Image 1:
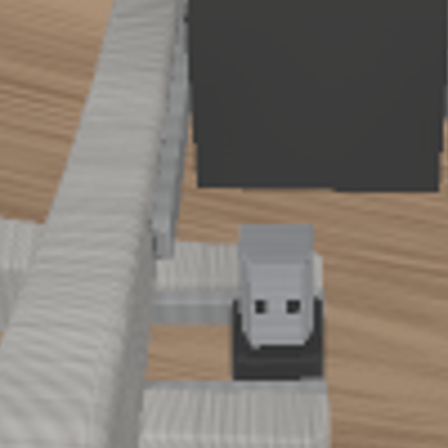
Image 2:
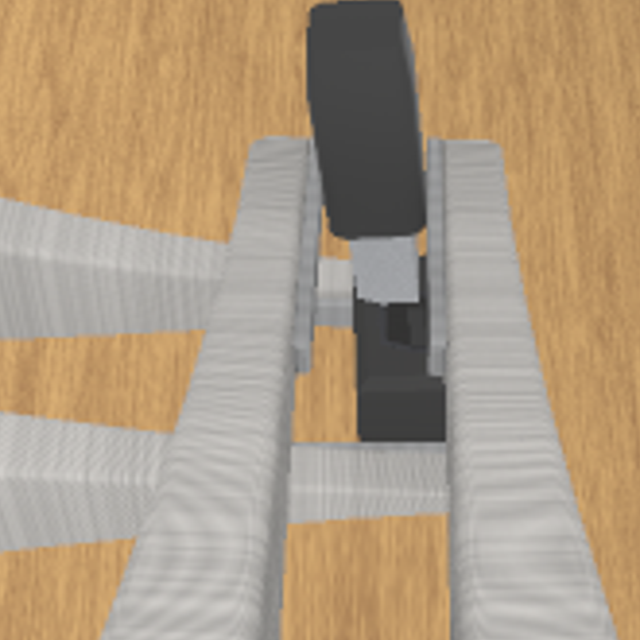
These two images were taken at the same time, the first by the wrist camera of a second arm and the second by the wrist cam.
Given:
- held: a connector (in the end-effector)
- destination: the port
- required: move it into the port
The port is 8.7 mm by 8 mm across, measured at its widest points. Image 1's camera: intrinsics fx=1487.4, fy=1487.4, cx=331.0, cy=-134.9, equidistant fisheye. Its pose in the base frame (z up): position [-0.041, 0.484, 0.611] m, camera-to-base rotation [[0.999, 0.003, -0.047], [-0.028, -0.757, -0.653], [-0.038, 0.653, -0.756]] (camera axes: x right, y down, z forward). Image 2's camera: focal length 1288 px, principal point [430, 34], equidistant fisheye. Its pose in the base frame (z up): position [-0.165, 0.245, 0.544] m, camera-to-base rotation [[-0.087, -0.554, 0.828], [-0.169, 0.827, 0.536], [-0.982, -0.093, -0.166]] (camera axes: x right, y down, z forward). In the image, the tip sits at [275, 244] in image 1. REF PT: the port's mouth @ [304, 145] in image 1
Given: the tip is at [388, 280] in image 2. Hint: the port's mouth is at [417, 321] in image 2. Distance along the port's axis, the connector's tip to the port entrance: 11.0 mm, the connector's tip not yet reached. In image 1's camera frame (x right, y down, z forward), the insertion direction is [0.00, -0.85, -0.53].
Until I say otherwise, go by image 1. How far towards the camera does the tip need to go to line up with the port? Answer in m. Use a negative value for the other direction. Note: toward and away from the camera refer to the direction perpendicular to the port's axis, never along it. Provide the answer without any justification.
-0.0036
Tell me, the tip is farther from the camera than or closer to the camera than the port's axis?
closer
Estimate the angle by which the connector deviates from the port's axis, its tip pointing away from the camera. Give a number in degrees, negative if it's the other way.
5.4
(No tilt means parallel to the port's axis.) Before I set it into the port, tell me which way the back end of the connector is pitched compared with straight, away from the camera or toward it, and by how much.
Toward the camera by 5.4°
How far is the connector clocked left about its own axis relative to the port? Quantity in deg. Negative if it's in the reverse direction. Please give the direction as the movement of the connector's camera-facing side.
-3.4
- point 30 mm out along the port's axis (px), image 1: [307, 331]
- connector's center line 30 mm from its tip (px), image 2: [362, 85]
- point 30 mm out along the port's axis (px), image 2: [421, 143]
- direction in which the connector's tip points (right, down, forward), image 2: [0.07, 0.81, 0.58]
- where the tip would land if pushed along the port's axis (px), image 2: [388, 340]
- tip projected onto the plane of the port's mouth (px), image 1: [273, 170]
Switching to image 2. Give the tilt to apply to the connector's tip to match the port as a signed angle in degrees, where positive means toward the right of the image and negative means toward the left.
-5.4°
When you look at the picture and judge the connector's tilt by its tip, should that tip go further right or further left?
The tip should go further left.
